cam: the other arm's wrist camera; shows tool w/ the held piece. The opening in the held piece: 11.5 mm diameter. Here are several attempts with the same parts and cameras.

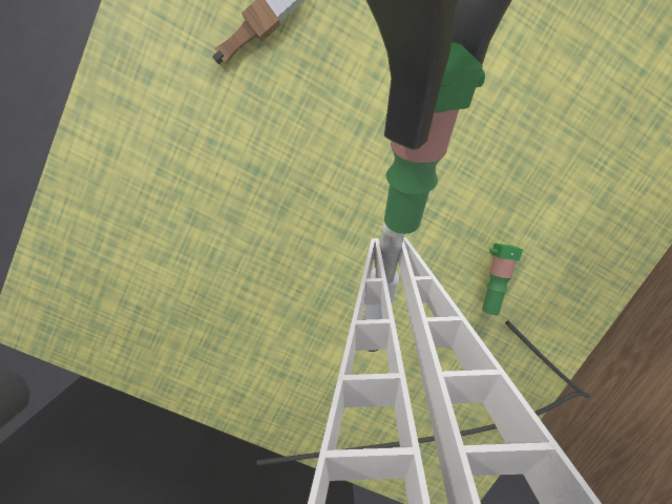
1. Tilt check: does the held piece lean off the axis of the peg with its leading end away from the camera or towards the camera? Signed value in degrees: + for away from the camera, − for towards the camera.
0
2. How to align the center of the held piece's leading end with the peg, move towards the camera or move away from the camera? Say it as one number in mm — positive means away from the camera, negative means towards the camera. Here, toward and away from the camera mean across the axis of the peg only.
4
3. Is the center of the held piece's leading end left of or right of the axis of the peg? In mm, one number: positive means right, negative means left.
3
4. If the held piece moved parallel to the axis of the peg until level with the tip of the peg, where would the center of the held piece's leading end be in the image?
[398, 236]
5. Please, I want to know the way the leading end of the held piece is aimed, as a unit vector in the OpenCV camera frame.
[0.00, 0.62, 0.79]

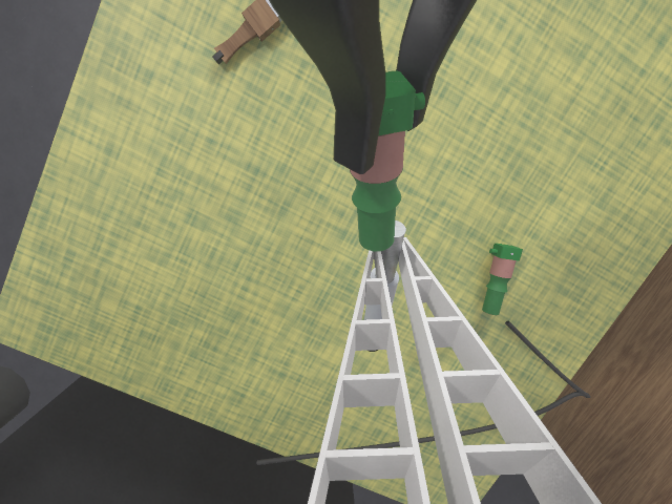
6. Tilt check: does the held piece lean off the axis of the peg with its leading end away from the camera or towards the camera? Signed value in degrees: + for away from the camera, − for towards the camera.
-2
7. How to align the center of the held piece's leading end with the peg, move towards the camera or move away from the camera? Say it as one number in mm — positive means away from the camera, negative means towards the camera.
10
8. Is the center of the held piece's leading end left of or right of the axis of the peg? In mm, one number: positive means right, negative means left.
-7
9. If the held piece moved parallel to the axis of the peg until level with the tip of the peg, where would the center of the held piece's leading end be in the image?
[375, 242]
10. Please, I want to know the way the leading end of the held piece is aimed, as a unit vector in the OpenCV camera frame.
[0.09, 0.66, 0.74]

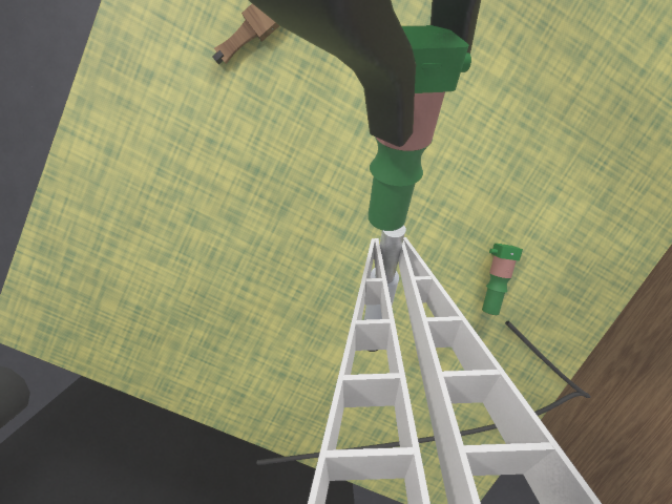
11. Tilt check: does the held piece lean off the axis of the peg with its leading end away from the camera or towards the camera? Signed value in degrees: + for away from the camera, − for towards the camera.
-3
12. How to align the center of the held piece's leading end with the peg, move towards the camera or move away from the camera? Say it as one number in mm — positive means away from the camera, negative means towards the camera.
10
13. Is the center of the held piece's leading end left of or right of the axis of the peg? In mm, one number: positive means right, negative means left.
-4
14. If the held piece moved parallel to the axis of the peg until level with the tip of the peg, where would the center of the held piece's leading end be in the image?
[382, 242]
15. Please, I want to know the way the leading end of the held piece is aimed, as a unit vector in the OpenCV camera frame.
[-0.03, 0.66, 0.75]

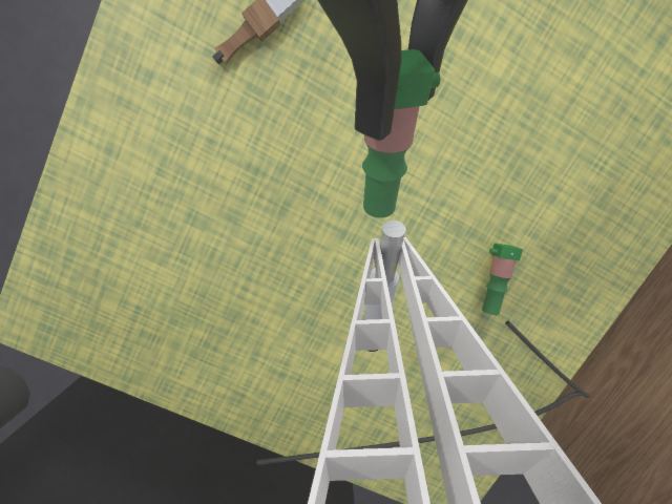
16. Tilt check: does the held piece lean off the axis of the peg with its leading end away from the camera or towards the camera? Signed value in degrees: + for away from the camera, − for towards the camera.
0
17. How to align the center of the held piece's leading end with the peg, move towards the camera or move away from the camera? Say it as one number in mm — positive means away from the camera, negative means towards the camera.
-11
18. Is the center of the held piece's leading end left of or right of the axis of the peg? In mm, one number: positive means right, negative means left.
-9
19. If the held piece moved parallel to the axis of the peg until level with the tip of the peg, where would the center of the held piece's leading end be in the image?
[378, 210]
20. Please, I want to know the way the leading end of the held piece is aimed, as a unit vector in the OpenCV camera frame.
[0.00, 0.62, 0.79]

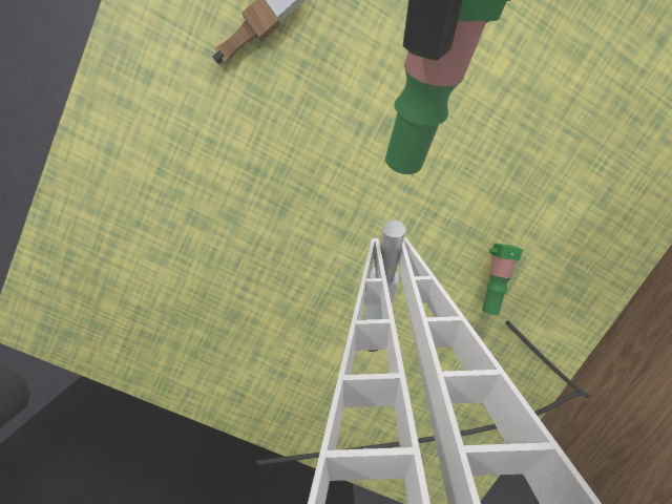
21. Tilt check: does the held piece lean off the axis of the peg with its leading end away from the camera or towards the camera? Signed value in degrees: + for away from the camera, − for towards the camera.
3
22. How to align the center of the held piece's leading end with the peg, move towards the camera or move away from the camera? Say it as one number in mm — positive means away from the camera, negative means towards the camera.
-9
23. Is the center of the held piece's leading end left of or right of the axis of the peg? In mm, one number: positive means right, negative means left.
-1
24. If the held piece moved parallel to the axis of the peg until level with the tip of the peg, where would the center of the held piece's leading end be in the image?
[393, 214]
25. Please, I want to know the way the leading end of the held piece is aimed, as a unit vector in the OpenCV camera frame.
[-0.09, 0.55, 0.83]

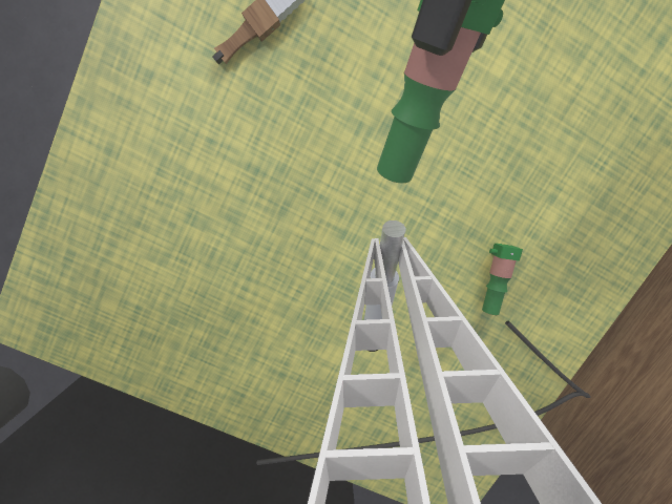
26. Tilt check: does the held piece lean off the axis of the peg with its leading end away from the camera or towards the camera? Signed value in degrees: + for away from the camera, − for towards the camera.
-13
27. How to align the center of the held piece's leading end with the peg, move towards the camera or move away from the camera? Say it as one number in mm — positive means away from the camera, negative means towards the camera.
-8
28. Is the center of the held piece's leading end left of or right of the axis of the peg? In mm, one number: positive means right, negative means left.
-4
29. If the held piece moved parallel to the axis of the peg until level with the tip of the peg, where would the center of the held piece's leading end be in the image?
[387, 214]
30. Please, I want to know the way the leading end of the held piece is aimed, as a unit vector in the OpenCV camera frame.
[-0.22, 0.72, 0.65]

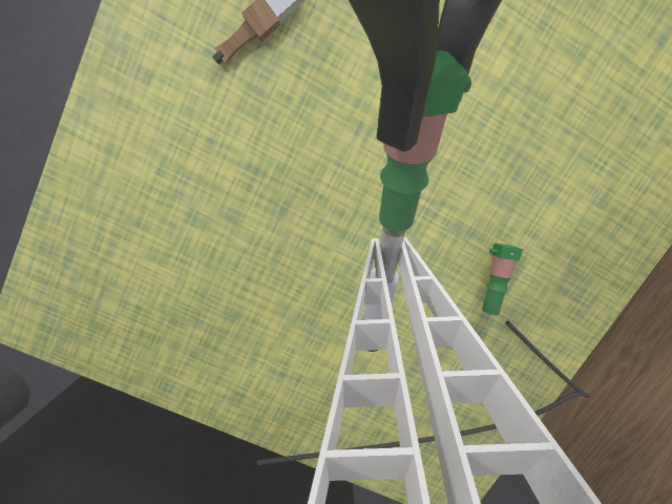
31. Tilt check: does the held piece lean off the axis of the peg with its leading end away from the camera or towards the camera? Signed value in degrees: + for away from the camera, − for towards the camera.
0
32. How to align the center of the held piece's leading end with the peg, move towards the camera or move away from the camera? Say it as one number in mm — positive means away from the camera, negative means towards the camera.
0
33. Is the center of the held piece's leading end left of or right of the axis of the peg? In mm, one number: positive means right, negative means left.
0
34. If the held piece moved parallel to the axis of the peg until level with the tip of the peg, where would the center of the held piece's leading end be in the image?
[394, 228]
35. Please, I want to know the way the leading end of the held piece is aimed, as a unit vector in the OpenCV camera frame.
[0.00, 0.62, 0.79]

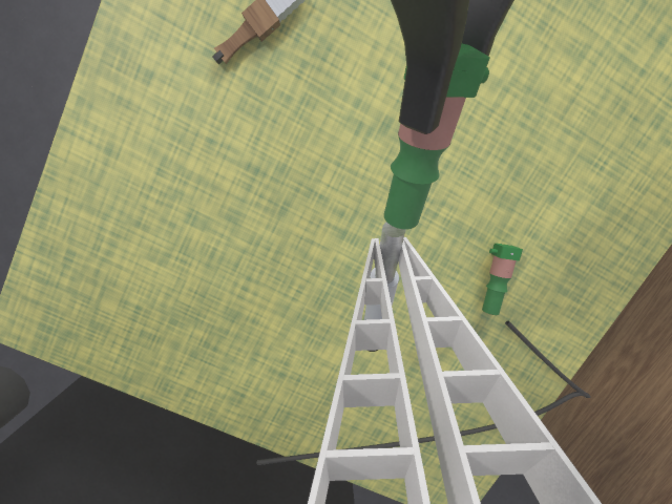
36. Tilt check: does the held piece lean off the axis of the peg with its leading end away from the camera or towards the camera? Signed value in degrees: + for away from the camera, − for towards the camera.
-9
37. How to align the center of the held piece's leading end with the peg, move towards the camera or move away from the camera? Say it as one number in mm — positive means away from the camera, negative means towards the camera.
2
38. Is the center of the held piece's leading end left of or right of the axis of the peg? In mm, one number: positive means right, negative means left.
2
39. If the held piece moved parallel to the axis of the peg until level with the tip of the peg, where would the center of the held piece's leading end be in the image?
[398, 232]
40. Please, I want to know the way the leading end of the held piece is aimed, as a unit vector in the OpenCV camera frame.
[-0.09, 0.72, 0.69]
